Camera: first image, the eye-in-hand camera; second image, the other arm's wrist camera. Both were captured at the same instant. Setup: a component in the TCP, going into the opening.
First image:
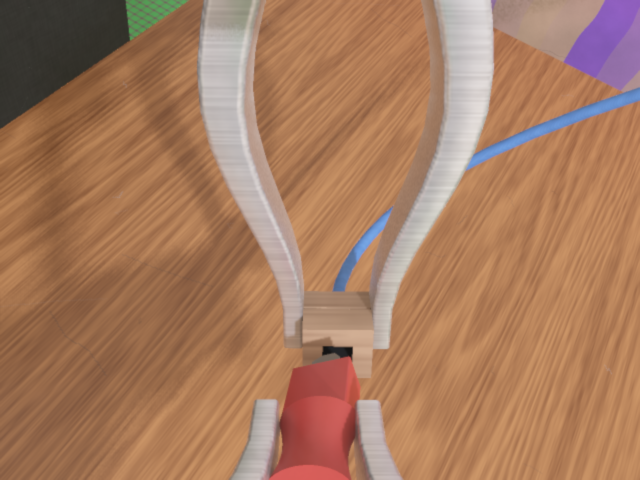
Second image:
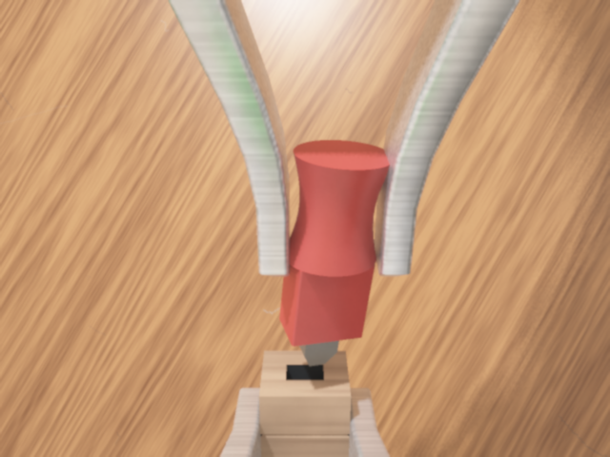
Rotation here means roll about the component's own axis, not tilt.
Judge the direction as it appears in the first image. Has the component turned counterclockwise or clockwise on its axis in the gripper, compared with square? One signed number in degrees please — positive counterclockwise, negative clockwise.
+18
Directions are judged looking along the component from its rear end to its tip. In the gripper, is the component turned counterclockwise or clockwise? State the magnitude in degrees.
Counterclockwise, 18°
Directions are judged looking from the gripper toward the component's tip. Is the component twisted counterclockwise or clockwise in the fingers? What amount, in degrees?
Counterclockwise, 18°
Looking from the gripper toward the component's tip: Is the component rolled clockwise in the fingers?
No
